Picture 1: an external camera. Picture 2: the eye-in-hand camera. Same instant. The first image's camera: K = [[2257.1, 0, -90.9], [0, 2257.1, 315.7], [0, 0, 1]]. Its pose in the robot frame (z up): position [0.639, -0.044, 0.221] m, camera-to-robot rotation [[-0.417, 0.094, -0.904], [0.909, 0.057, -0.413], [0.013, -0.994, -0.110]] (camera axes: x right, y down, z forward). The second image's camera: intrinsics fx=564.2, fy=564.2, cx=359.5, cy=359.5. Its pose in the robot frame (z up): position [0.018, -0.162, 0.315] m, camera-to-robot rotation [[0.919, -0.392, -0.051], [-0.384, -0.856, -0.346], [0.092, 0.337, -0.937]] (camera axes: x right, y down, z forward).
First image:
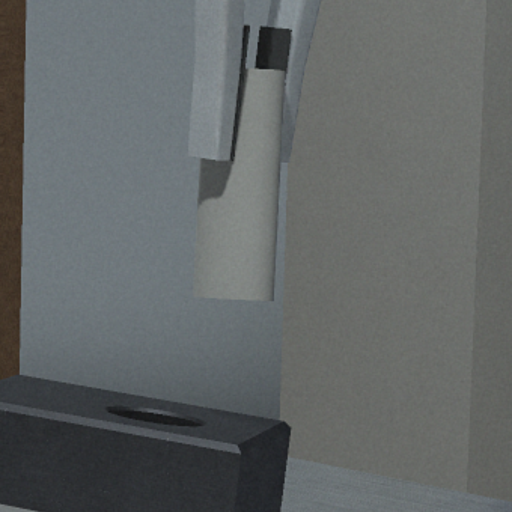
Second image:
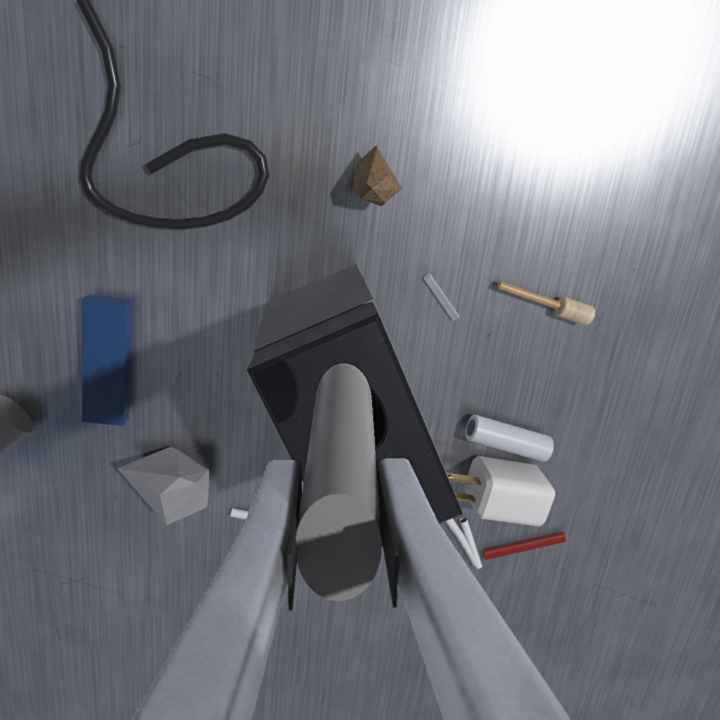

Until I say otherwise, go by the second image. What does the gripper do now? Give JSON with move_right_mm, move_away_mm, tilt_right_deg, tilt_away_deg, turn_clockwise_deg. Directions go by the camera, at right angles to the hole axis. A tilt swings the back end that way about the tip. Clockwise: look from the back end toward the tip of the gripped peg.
{"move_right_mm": 4.1, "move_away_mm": 19.6, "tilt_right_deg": 3, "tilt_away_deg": -7, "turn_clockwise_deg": -24}
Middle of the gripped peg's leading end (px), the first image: [232, 298]
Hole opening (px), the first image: [155, 416]
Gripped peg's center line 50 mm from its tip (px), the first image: [241, 128]
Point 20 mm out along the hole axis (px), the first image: [163, 350]
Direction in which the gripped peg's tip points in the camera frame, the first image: [-0.05, 1.00, 0.03]
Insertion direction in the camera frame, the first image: [-0.10, 0.98, 0.15]
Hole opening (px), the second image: [357, 416]
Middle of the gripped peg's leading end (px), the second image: [343, 403]
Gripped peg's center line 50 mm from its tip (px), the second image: [340, 500]
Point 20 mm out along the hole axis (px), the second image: [359, 436]
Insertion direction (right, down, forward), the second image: [-0.06, -0.25, 0.97]
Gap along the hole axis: 39 mm
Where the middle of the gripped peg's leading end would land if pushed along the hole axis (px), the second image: [340, 369]
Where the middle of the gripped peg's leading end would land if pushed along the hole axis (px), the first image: [217, 428]
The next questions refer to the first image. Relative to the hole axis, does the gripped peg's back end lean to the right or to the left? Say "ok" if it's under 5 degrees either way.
ok
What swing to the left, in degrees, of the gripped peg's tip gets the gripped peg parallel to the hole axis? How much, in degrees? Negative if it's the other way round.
4
